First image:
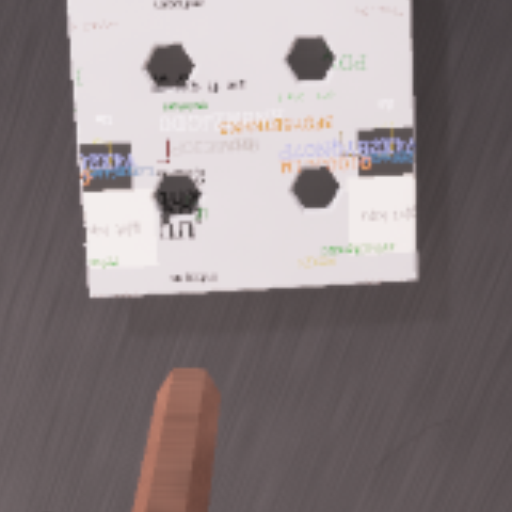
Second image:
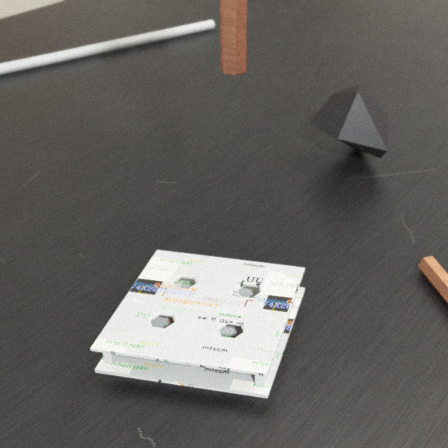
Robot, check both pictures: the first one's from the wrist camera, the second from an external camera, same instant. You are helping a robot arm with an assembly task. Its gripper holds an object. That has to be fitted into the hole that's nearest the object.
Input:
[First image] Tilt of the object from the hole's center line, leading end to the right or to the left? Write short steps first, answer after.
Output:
Leading end at [189, 392]
30 mm back along its center line: [172, 498]
If it were straight, that would be at [186, 498]
The difference has a component of 13.9 px to the left
At about 9.13 px/mm, that's 13.9 / 9.13 = 1.5 mm
Its back end leans asin(1.5 / 30) = 3° that way, so its leading end points to the right
Final answer: right
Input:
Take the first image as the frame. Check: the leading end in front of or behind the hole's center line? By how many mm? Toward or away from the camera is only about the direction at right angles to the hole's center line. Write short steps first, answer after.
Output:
The first image: leading end at [189, 392], hole at [177, 196]
The second image: leading end at [233, 71], hole at [248, 289]
Let g be the gap along the axis, d the offset away from the first image's camera, and s the offset to the right in the first image
s ≈ 3.2 mm
In the first image it looks 25.0 mm out along the axis: 0.27 g + 0.96 d - 0.02 s = 25.0
In the second image it looks 67.3 mm out along the axis: 0.81 g + 0.54 d + 0.23 s = 67.3
Solving: g = 79.7 mm, d = 3.7 mm
Final answer: behind, 3.7 mm
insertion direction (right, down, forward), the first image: [0.02, -0.23, 0.97]
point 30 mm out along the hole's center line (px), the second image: [245, 218]
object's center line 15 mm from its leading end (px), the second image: [233, 21]
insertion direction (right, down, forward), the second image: [-0.01, 0.81, 0.58]
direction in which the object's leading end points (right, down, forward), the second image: [-0.06, 0.80, 0.59]
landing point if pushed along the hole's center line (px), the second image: [244, 282]
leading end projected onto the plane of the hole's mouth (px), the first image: [194, 217]
